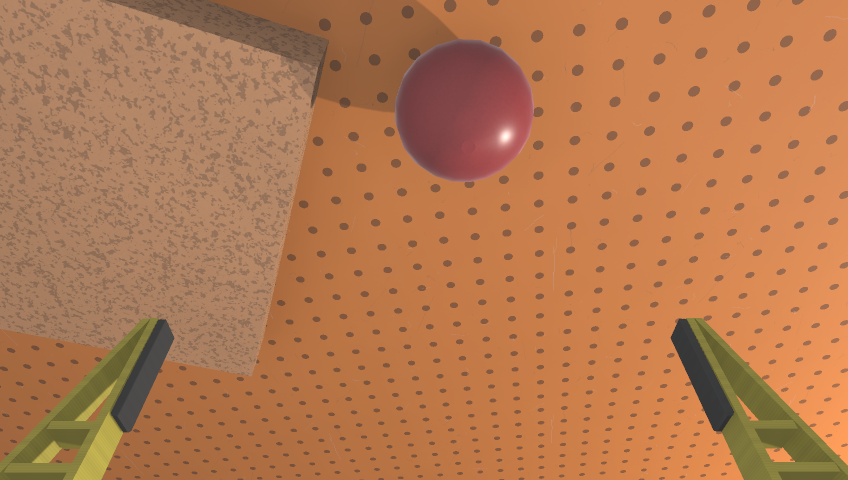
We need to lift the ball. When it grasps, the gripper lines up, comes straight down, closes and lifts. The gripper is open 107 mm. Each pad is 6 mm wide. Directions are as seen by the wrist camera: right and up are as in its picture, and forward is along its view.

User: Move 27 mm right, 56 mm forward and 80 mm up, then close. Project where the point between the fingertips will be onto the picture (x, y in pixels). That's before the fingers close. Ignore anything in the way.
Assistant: (507, 47)

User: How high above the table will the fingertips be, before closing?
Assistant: 28 mm

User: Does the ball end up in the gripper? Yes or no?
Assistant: No
